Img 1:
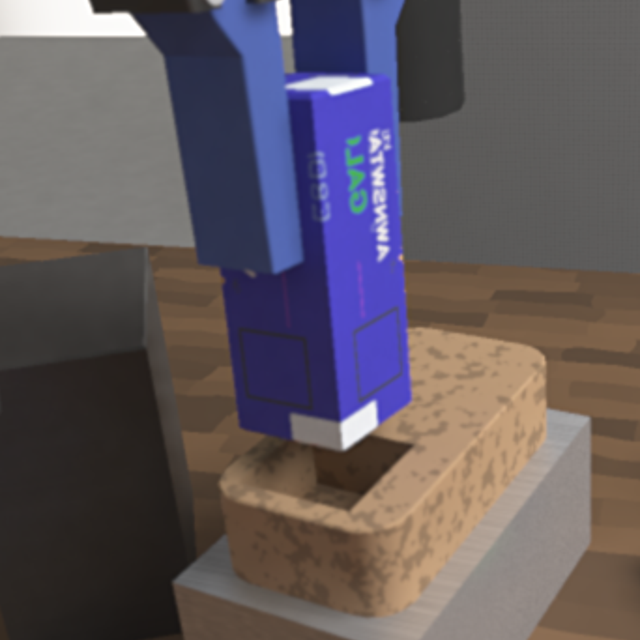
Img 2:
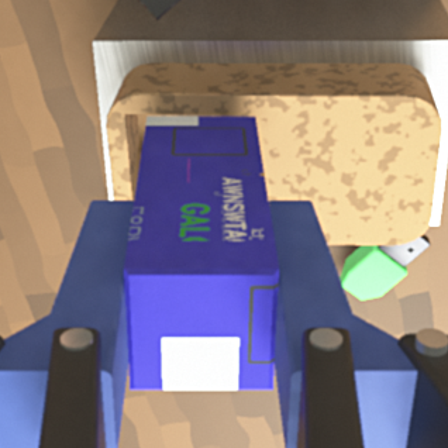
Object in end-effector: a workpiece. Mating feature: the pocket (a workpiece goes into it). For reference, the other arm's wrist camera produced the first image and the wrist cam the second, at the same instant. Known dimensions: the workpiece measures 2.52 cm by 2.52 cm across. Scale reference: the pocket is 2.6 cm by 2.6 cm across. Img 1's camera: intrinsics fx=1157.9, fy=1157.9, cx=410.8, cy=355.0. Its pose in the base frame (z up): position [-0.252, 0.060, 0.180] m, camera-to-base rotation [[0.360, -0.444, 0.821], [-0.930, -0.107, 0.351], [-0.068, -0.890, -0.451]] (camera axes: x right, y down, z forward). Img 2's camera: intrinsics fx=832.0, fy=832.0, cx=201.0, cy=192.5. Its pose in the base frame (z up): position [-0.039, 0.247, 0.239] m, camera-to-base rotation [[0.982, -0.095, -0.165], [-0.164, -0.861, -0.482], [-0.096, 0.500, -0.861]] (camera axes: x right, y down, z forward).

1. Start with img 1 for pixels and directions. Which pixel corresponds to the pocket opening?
[327, 463]
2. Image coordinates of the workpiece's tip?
[327, 418]
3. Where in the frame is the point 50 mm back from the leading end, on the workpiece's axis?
[304, 174]
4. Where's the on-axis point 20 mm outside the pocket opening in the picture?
[317, 375]
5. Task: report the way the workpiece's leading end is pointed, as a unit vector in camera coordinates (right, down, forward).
[0.06, 0.93, 0.35]
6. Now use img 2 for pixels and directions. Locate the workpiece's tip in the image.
[201, 163]
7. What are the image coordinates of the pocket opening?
[180, 162]
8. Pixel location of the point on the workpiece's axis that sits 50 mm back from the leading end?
[201, 278]
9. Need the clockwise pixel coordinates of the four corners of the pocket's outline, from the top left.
[124, 114], [231, 115], [233, 207], [132, 206]
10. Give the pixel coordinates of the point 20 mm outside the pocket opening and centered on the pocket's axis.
[169, 203]
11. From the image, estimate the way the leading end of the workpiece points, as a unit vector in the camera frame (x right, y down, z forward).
[0.00, -0.46, 0.89]
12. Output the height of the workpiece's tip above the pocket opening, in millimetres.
6.5 mm
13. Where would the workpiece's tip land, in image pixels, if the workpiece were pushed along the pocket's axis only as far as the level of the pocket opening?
[203, 151]
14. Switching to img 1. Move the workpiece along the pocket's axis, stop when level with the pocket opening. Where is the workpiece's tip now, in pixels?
[330, 445]
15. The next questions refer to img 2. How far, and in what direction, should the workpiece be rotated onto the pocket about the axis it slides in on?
2 degrees counterclockwise
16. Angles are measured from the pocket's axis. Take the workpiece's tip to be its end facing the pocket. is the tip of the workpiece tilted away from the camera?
yes
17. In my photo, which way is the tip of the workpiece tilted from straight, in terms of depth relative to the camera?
Away from the camera
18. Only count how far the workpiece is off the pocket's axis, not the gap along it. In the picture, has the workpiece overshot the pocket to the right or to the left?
It has overshot to the right.
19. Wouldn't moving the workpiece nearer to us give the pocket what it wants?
No
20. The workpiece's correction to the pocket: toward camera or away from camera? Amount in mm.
Away from camera, 4.5 mm.
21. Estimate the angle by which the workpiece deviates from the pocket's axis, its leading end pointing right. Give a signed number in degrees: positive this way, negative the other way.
-5
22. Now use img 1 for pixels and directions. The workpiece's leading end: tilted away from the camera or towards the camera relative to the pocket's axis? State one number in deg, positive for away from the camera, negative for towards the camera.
-6
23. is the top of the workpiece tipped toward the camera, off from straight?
no
